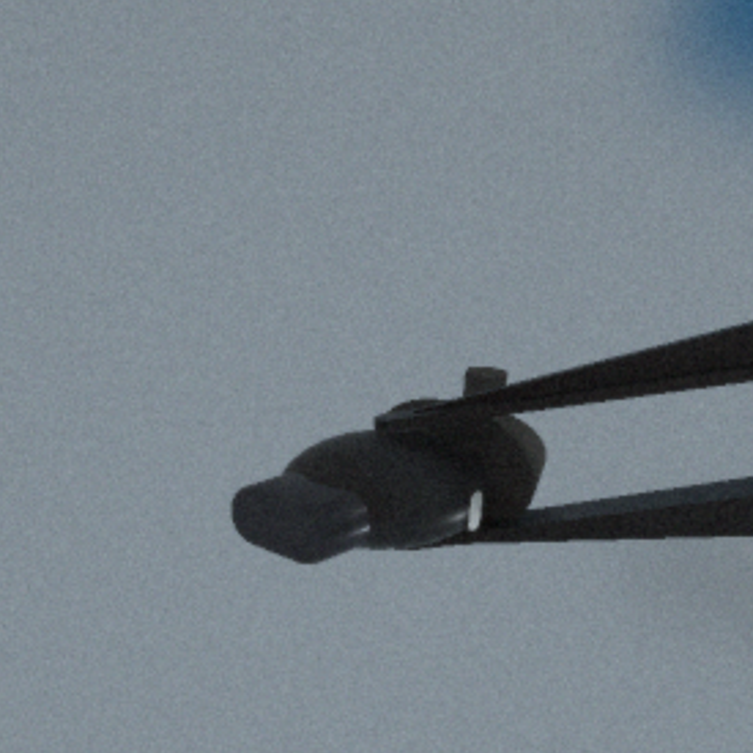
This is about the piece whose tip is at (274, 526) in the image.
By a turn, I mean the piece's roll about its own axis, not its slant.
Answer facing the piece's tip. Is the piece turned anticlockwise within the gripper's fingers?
no

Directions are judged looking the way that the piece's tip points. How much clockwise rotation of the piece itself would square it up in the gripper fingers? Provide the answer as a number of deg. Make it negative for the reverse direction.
14

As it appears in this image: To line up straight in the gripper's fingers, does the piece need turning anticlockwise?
yes
